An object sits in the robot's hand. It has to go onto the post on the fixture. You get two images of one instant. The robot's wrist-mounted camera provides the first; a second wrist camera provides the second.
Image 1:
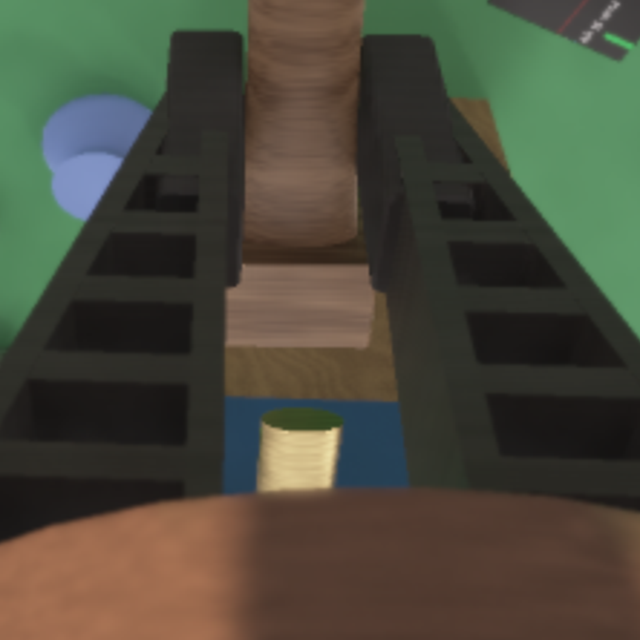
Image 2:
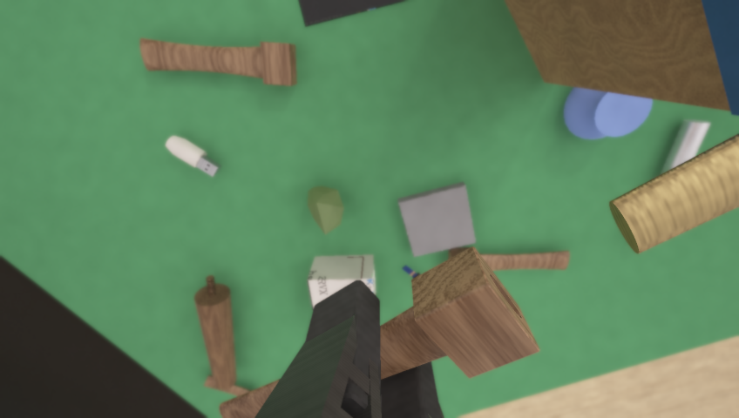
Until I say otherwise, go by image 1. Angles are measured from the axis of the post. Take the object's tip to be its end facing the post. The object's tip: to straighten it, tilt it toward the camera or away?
Away, by 2°.
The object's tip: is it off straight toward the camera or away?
Toward, by 2°.
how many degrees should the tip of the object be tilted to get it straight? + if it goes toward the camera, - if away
-2°
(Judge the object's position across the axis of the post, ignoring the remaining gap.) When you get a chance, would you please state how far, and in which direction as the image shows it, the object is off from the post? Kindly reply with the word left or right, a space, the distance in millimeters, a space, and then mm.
left 3 mm
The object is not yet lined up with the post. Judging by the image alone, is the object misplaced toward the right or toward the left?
Toward the left
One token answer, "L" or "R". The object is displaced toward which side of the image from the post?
L
